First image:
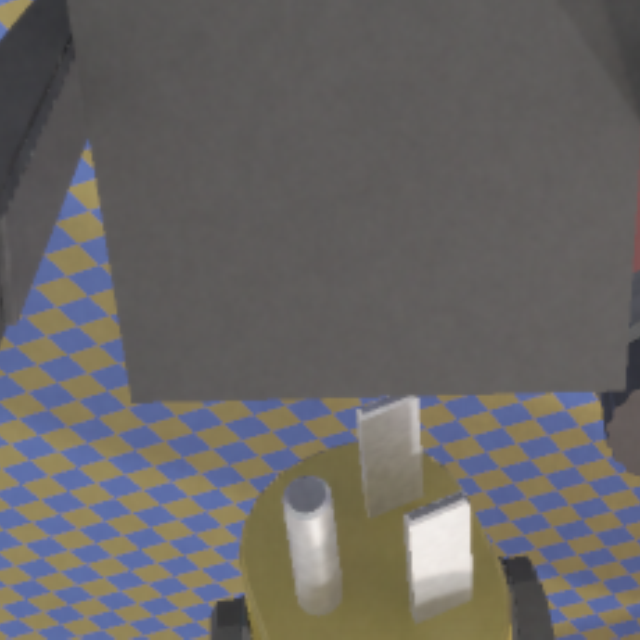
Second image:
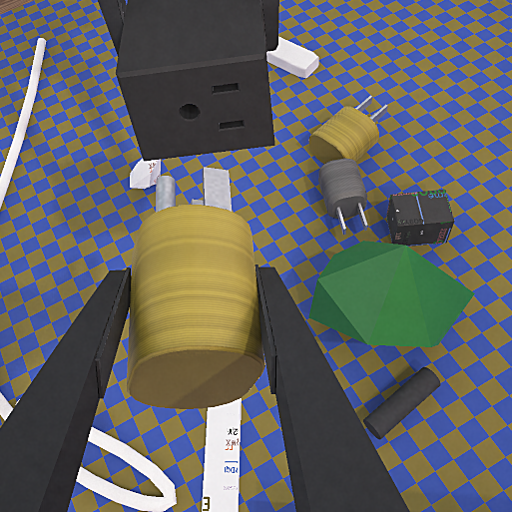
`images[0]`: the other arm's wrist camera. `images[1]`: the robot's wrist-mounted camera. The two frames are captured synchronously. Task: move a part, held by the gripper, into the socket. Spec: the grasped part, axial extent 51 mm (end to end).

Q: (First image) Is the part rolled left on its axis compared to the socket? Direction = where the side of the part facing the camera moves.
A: no

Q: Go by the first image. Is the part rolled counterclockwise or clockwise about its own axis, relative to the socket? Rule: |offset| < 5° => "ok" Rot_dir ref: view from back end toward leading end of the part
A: clockwise

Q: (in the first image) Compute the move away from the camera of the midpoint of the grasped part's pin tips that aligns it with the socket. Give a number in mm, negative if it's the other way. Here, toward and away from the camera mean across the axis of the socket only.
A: -0.6

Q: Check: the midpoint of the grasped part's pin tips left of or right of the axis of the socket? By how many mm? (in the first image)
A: 5.7 mm left

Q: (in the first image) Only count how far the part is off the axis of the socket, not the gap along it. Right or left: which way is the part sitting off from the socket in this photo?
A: left

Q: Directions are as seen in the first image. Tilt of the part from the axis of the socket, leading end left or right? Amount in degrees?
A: 1° left

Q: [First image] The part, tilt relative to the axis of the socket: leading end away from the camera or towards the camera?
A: towards

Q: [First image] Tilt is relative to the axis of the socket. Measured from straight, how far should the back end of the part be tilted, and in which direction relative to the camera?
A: 6°, toward the camera
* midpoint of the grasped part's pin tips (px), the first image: [362, 472]
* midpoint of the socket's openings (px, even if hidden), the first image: [414, 268]
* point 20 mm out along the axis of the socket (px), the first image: [419, 418]
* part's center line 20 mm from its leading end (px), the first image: [373, 579]
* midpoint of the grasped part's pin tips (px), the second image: [189, 183]
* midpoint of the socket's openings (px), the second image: [210, 110]
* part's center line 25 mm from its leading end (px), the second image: [191, 268]
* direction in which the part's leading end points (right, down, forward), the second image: [-0.06, -0.81, 0.59]
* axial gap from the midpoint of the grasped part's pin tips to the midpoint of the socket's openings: 28.0 mm
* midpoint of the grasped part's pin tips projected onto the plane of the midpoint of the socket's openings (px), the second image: [190, 113]
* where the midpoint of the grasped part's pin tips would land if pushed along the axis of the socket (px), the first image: [351, 266]

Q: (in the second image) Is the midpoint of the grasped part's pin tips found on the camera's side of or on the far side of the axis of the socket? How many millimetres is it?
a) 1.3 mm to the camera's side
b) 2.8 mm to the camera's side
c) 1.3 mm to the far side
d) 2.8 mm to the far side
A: c

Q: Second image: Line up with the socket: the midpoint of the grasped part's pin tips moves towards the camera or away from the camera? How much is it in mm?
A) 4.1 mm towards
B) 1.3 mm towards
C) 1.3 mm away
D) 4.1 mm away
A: B

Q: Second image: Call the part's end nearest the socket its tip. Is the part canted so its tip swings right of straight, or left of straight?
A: Left
